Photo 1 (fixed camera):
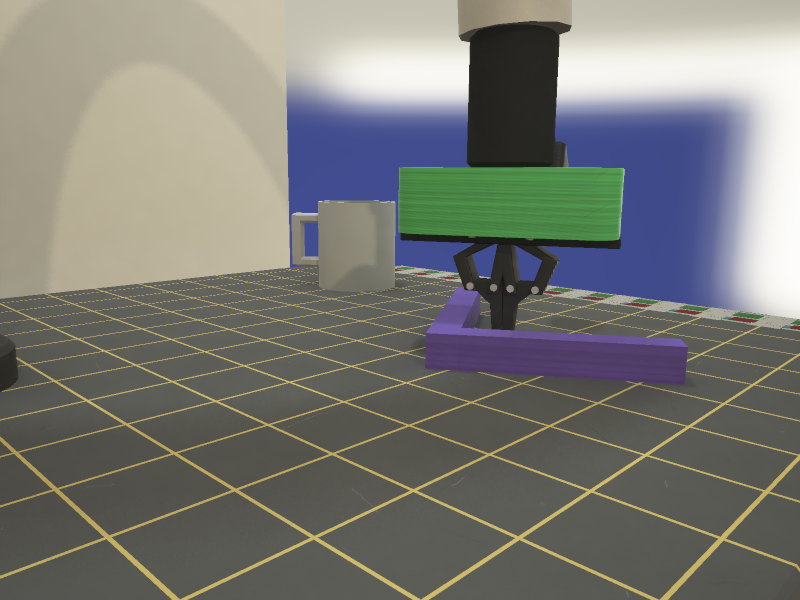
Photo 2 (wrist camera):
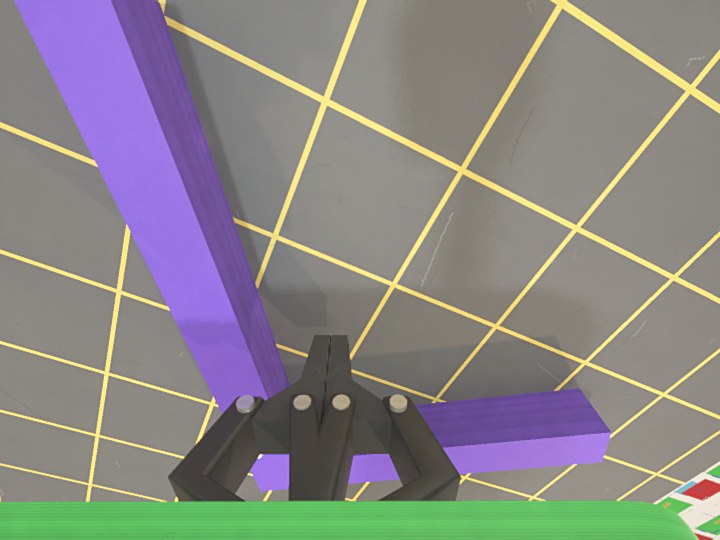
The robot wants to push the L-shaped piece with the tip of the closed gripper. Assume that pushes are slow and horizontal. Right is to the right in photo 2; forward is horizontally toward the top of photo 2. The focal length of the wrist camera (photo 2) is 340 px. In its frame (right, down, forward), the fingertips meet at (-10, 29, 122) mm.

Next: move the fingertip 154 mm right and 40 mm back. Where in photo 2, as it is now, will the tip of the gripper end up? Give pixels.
(707, 424)

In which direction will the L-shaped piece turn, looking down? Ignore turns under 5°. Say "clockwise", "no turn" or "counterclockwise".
no turn
